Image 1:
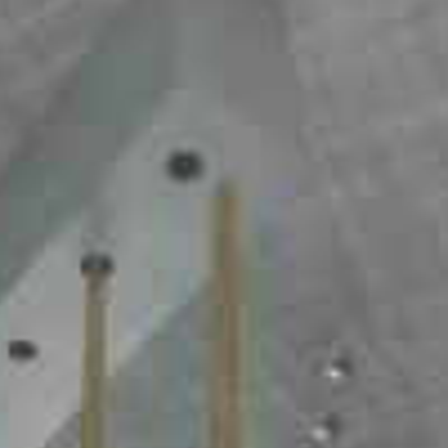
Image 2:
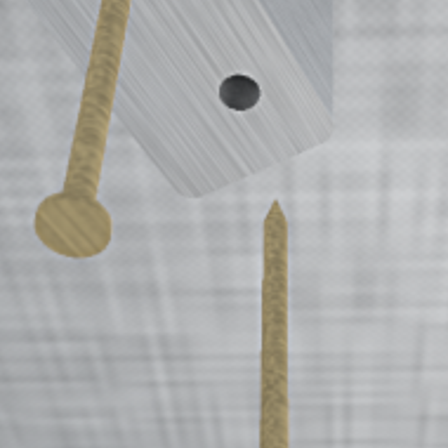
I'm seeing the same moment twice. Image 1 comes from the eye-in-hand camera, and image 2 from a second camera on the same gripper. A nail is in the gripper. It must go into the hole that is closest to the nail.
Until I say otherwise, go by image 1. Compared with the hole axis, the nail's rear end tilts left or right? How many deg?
left, 3°
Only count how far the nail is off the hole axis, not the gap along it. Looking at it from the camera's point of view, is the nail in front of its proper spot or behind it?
front
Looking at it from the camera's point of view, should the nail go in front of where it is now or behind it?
behind
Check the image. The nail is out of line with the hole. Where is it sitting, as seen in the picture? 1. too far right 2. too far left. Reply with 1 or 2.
1
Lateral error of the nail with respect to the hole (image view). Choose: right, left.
Right
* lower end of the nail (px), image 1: (224,173)
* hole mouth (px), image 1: (184,166)
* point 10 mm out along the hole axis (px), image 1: (187,213)
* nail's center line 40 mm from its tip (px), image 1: (224,413)
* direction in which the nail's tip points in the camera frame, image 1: [0.00, -0.79, 0.61]
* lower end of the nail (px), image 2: (275,200)
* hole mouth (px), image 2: (239,92)
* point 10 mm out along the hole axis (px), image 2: (235,145)
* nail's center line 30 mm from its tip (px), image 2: (274,378)
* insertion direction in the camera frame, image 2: [0.02, -0.82, 0.57]
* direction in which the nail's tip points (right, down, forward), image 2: [0.00, -0.79, 0.61]
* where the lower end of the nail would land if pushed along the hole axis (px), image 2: (277,142)
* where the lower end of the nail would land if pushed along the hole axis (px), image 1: (219,121)
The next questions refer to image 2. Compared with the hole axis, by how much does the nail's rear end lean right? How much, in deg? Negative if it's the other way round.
1
